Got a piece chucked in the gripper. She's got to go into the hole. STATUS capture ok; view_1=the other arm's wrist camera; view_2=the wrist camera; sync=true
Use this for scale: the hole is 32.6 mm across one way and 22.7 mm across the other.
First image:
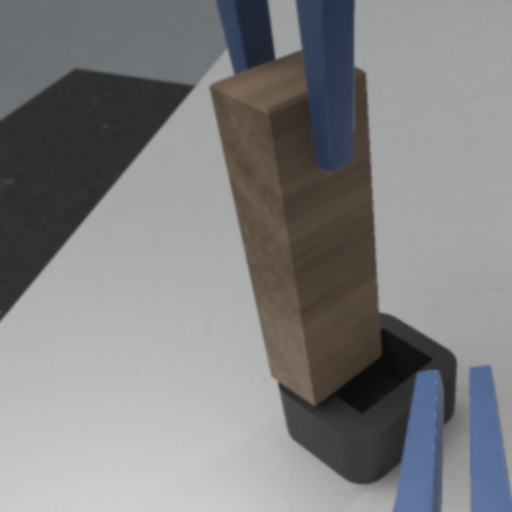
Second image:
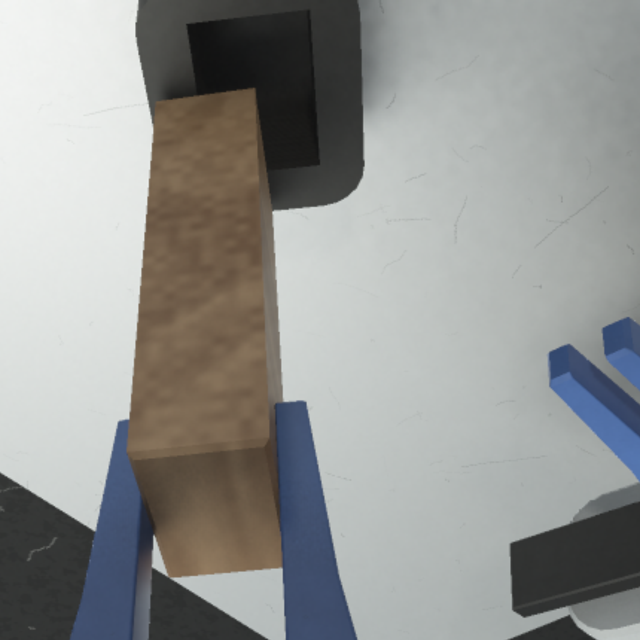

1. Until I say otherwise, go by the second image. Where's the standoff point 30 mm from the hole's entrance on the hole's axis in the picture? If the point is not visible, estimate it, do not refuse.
(260,187)
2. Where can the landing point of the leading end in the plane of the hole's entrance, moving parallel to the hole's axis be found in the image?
(217,152)
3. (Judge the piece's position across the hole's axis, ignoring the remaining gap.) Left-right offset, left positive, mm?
8.1 mm
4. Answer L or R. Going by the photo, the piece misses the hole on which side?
L
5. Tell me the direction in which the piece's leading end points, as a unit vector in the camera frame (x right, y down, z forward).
[-0.01, -0.74, 0.67]
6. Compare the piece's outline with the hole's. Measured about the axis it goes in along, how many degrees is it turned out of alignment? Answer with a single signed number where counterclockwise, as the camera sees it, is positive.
+1.6 degrees
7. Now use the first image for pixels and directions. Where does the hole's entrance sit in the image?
(373,368)
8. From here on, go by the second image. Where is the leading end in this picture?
(217,158)
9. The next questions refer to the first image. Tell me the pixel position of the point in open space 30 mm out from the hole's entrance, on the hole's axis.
(368,295)
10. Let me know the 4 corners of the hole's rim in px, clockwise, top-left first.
(310,378), (383,327), (433,359), (362,414)
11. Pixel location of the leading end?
(327,367)
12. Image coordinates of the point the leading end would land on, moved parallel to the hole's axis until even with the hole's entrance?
(328,372)
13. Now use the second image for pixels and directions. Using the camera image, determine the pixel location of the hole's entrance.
(256,98)
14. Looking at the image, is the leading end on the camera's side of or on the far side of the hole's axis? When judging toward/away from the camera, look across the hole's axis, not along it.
Far side
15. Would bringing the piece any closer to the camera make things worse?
No
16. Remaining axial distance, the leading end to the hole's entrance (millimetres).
2.2 mm
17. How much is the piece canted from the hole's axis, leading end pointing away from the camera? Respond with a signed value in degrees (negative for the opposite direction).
0.0
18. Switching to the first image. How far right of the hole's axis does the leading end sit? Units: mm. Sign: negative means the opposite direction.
-14.2
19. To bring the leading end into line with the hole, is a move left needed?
No
